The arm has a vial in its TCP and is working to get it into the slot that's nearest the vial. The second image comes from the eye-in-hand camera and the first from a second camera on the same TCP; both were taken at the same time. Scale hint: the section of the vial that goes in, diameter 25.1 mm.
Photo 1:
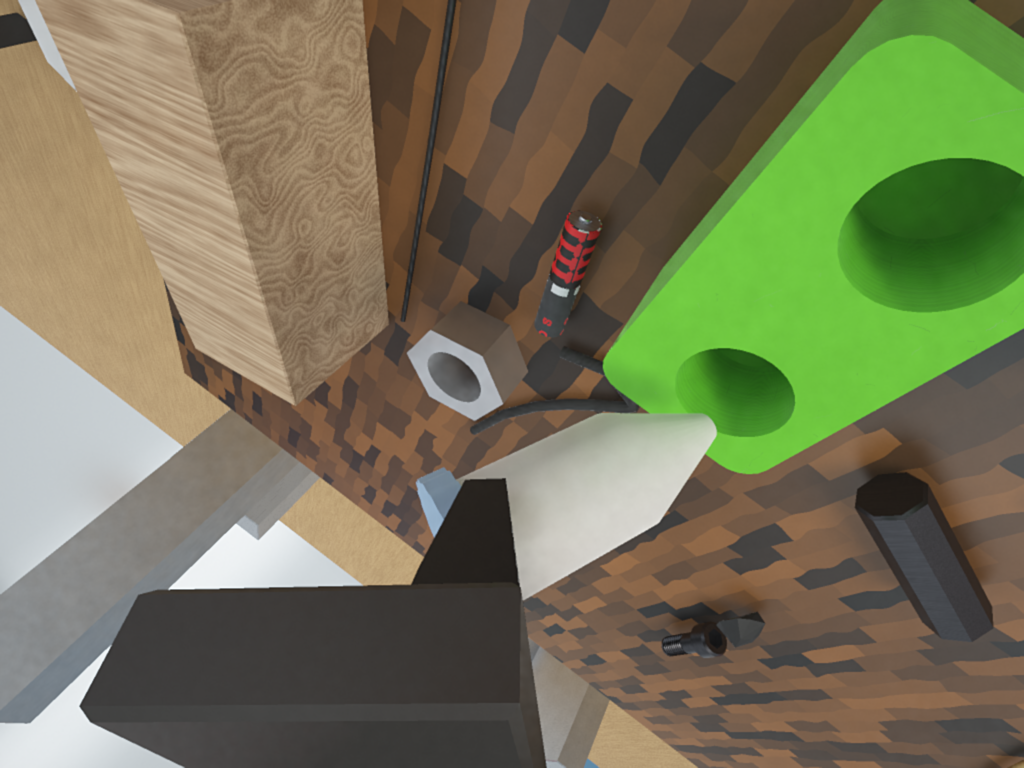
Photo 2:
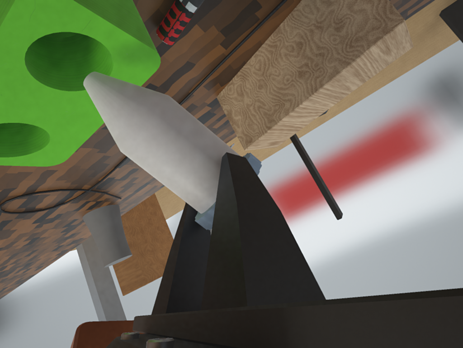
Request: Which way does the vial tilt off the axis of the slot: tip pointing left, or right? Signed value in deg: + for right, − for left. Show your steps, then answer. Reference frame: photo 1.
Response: Tip at [705, 426]
30 mm back along its center line: [593, 484]
If it were straight, that would be at [662, 534]
The difference has a component of 83.9 px left
At about 5.31 px/mm, that's 83.9 / 5.31 = 15.8 mm
Its back end leans asin(15.8 / 30) = 32° that way, so its tip points right
Answer: +32
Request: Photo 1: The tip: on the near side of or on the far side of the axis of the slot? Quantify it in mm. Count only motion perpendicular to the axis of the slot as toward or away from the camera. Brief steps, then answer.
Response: Photo 1: tip at [705, 426], slot at [731, 394]
Photo 2: tip at [90, 79], slot at [73, 65]
Let g be the gap along the axis, d the offset away from photo 1's camera, and s the offset to the right in photo 1
s ≈ -2.6 mm
In photo 1 it looks 8.4 mm out along the axis: 0.67 g + 0.74 d + 0.01 s = 8.4
In photo 2 it looks 4.8 mm out along the axis: 0.71 g - 0.67 d - 0.22 s = 4.8
Solving: g = 9.0 mm, d = 3.2 mm
Answer: 3.2 mm to the far side
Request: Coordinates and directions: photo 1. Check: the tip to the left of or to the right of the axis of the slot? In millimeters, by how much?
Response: 2.6 mm left
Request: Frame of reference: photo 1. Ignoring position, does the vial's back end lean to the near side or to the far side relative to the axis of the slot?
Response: far side
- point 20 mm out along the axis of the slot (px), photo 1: [707, 457]
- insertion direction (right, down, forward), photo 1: [0.48, -0.62, 0.62]
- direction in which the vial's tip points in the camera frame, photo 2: [-0.76, -0.63, -0.14]
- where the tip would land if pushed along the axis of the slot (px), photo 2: [82, 58]
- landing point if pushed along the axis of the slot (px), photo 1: [716, 400]
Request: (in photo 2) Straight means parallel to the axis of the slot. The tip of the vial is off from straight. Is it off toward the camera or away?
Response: toward
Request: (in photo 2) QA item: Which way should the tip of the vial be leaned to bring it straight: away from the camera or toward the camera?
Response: The tip should be leaned 10° away from the camera.
